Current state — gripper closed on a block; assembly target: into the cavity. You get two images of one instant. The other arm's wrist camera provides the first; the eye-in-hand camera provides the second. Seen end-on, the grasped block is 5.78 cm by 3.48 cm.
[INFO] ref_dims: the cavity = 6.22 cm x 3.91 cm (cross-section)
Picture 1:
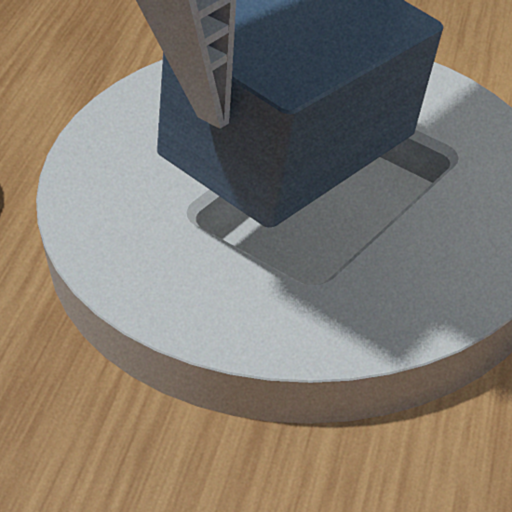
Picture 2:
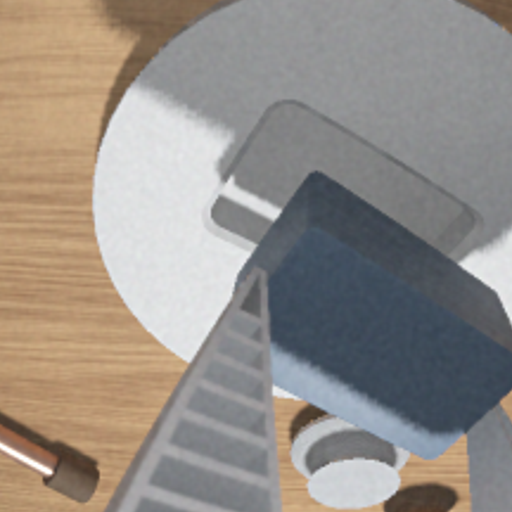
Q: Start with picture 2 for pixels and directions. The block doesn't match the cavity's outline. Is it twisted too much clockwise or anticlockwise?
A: clockwise
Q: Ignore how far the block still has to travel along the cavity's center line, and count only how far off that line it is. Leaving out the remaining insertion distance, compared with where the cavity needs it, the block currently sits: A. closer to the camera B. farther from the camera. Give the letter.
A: B
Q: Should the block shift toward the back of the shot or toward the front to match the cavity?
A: Toward the front
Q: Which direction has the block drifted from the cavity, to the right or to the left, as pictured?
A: It has drifted to the right.
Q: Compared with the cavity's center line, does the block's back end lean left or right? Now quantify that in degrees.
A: 0°
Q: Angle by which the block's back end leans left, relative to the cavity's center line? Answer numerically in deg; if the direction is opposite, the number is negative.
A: 0
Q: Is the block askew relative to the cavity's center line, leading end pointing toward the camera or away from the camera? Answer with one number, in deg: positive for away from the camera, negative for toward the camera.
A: +8
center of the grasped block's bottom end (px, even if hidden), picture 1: (292,142)
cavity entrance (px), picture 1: (328,183)
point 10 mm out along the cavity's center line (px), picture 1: (329,151)
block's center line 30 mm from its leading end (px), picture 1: (312,32)
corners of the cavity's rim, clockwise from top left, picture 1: (187,214), (339,98), (457,155), (315,284)
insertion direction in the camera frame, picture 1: [-0.09, 0.66, 0.75]
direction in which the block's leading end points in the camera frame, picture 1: [-0.23, 0.66, 0.71]
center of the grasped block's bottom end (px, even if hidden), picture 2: (370,285)
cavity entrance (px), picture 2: (345,220)
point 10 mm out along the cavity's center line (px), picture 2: (347,242)
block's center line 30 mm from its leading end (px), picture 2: (380,360)
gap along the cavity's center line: 16 mm
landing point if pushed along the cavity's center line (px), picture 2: (365,247)
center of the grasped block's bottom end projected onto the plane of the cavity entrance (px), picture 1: (293,194)
